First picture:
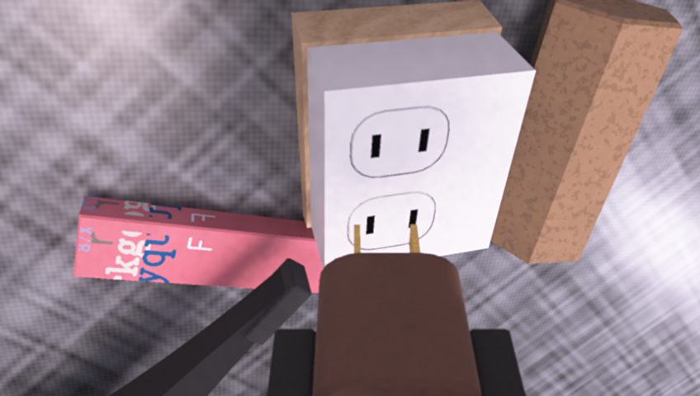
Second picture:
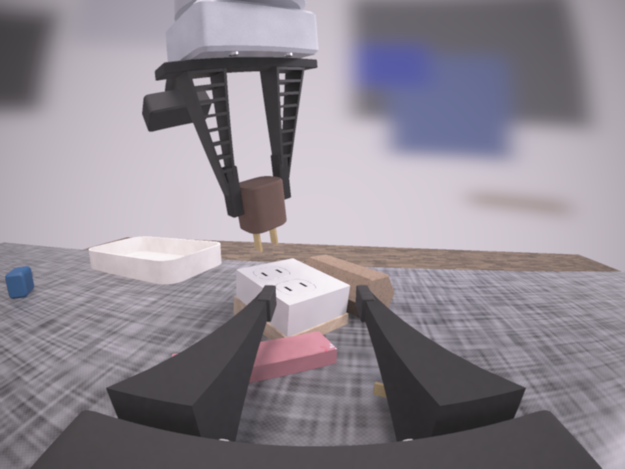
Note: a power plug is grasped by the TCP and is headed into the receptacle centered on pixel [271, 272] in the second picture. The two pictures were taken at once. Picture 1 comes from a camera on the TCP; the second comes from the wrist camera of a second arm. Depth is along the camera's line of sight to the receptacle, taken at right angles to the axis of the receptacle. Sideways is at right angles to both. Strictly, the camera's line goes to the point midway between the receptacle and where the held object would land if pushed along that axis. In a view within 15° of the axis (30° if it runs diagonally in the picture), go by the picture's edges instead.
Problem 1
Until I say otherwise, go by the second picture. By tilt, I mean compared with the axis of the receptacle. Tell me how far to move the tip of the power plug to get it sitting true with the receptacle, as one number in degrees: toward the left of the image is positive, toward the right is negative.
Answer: 11°
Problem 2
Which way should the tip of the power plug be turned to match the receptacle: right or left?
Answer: Left
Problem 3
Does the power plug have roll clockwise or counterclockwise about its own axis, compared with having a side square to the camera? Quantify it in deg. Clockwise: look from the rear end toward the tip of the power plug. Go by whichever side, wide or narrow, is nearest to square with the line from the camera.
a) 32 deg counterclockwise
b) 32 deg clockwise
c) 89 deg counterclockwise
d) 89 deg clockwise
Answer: a
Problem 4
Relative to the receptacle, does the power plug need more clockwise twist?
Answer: Yes.
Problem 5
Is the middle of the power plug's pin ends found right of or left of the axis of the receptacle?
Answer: Left
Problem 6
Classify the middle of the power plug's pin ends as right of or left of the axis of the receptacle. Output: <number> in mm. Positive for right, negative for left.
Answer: -4.0
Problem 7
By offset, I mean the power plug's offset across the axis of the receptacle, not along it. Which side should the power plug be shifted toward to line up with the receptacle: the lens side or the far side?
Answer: the far side
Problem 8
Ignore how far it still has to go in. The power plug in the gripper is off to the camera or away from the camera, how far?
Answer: To the camera, 12.1 mm.
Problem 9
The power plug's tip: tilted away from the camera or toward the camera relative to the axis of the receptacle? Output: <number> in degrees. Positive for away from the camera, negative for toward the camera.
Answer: +9
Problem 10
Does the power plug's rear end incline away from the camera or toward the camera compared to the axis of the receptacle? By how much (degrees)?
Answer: Toward, 9 deg
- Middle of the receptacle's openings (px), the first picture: (400, 143)
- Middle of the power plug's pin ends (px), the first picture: (384, 233)
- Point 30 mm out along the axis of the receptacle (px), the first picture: (442, 224)
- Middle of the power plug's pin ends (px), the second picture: (267, 246)
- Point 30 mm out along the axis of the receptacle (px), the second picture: (273, 232)
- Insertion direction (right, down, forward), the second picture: [-0.09, 0.96, 0.28]
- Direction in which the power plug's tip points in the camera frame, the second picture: [0.07, 0.89, 0.44]
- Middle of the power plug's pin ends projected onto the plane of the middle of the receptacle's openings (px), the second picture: (265, 279)
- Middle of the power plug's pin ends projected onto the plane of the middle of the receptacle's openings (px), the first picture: (359, 171)
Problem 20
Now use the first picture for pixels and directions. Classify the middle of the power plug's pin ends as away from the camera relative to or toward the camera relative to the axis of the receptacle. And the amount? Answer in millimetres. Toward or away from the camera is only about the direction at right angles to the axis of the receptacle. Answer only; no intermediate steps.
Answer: Away, 2.9 mm
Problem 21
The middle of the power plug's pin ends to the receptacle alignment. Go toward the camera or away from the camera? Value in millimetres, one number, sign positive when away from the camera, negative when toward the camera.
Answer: -2.9
